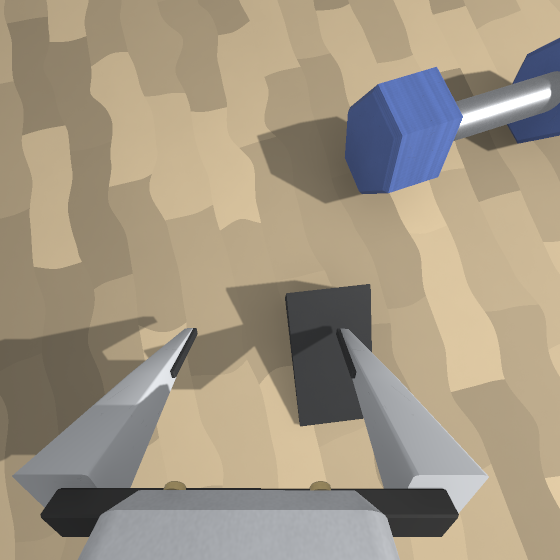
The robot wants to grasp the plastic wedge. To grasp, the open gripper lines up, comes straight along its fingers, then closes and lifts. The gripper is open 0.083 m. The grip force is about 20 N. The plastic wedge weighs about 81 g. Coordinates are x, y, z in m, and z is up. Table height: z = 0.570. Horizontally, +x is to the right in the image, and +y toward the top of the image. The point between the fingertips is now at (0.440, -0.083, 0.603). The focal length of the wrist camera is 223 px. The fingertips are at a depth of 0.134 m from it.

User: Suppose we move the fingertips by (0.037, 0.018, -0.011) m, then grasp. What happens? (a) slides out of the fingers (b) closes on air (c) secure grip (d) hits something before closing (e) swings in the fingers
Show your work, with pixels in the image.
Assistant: Open fingertips: (261, 301) and (386, 301)
Their height above the table: 0.021 m
Way in: clear.
The fingers overlap it by 0.014 m from their tips.
Width at the pads: 0.051 m
Once gripped, the pads press on it about 5° from head-on.
Weight: about 81 g
Center of mass: (327, 338)
The pads can hold that.
Answer: c
